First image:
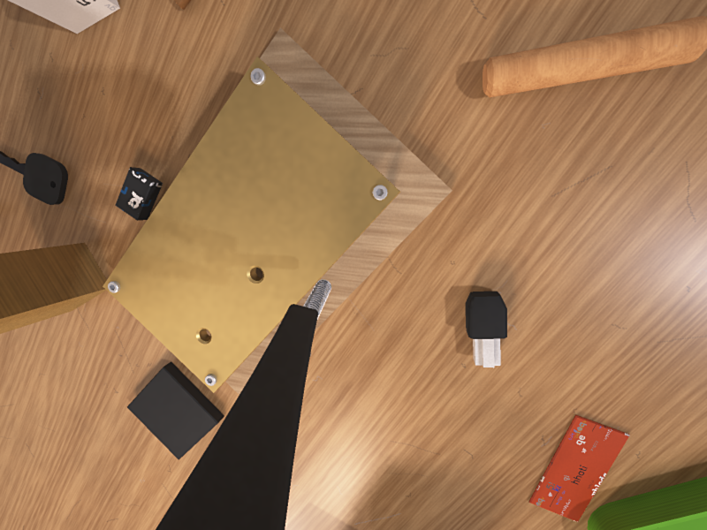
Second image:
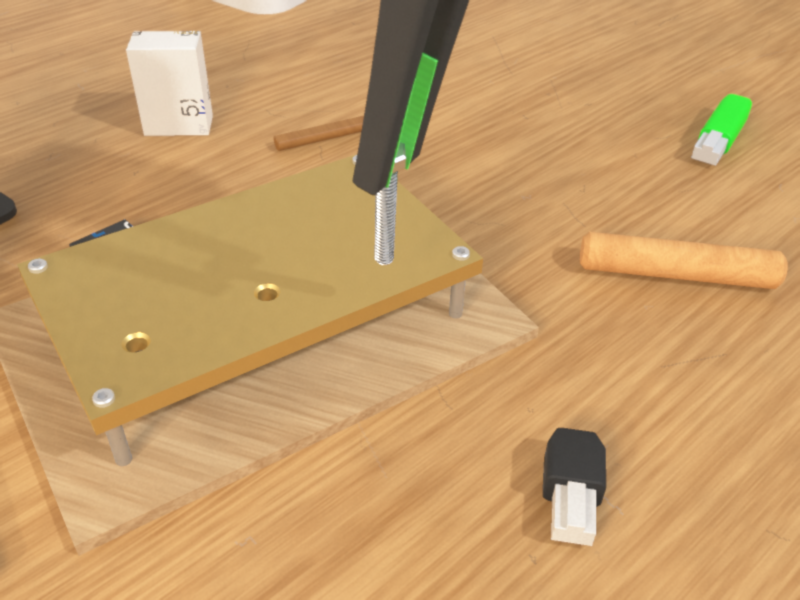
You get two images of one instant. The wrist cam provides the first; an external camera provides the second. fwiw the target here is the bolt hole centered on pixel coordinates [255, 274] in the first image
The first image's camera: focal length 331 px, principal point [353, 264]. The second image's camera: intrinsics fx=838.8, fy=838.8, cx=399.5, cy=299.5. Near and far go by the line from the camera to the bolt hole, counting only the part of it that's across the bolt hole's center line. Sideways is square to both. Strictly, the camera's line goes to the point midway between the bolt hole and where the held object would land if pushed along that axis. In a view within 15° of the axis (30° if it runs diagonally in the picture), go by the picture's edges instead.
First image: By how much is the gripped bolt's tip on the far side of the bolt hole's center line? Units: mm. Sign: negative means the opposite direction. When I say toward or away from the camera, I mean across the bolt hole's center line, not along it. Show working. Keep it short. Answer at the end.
The first image: tip at [323, 286], bolt hole at [255, 274]
The second image: tip at [384, 258], bolt hole at [267, 292]
Let g be the gap along the axis, d the offset away from the first image's camera, and s the offset downward in the first image
s ≈ 18.4 mm
In the first image it looks -20.1 mm out along the axis: 0.51 g + 0.86 d - 0.1 s = -20.1
In the second image it looks 6.3 mm out along the axis: 0.75 g - 0.07 d - 0.66 s = 6.3
Solving: g = 21.4 mm, d = -33.9 mm
So: -33.9
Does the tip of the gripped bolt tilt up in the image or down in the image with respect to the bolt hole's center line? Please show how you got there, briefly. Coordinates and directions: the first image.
Tip at [323, 286]
10 mm back along its center line: [317, 298]
If it were straight, that would be at [315, 293]
The difference has a component of 5.1 px down in the image
At about 2.91 px/mm, that's 5.1 / 2.91 = 1.8 mm
Its back end leans asin(1.8 / 10) = 10° that way, so its tip points up in the image
So: up
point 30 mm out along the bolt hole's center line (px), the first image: [216, 292]
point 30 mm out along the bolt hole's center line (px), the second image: [258, 217]
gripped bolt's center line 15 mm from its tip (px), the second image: [385, 224]
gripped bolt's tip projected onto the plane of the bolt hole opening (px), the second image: [383, 310]
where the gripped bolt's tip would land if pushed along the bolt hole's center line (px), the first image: [337, 273]
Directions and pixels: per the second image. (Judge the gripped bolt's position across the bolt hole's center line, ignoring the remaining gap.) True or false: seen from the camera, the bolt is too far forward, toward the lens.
True
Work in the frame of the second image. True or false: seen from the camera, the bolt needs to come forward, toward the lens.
False
